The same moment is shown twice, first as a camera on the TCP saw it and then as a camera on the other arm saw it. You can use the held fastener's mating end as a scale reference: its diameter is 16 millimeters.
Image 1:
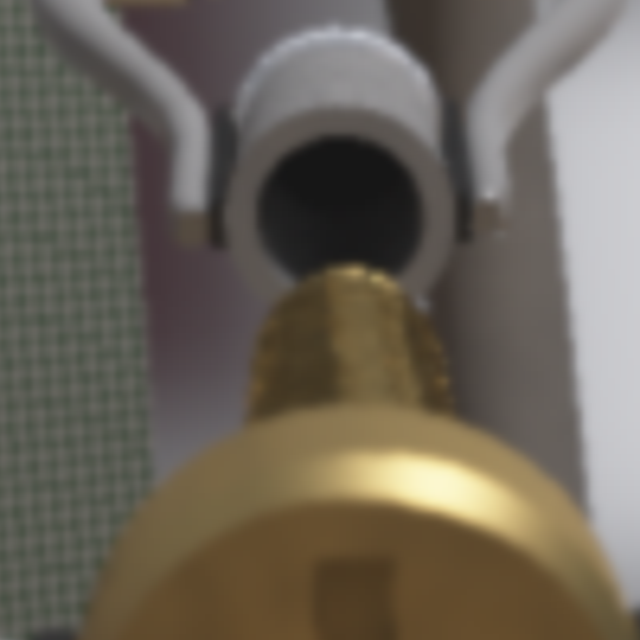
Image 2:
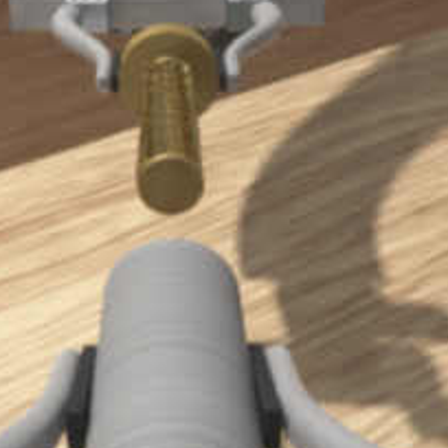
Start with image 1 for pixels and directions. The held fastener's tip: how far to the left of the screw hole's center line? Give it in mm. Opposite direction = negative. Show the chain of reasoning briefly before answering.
Tip at [345, 360], screw hole at [340, 218]
Gap along the axis ≈ 51.7 mm
Pushed straight in, it lands at [341, 245]
Its miss has a component of 1.1 px to the right
Scale that way ≈ 9.72 px/mm
Offset = 1.1 / 9.72 = 0.1 mm
=> -0.1

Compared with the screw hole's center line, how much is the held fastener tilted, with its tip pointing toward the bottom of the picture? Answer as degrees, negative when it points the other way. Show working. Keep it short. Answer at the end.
Tip at [345, 360]
50 mm back along its center line: [351, 537]
If it were straight, that would be at [351, 537]
The difference has a component of 0.0 px toward the bottom of the picture
At about 14.96 px/mm, that's 0.0 / 14.96 = 0.0 mm
Its back end leans asin(0.0 / 50) = 0° that way
=> 0

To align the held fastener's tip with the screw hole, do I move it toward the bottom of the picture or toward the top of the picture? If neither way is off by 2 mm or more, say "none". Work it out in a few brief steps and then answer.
Tip at [345, 360], screw hole at [340, 218]
Gap along the axis ≈ 51.7 mm
Pushed straight in, it lands at [341, 245]
Its miss has a component of 27.2 px toward the bottom of the picture
Scale that way ≈ 9.56 px/mm
Offset = 27.2 / 9.56 = 2.8 mm
=> Up
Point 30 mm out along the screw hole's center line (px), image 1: [342, 275]
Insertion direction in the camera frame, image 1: [-0.02, -0.19, 0.98]
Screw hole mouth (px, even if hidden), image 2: [171, 297]
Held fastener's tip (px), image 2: [170, 186]
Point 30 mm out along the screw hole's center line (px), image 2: [170, 219]
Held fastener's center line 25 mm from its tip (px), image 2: [169, 144]
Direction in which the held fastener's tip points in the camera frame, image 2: [0.00, 0.45, -0.89]
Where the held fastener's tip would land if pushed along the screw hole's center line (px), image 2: [171, 311]
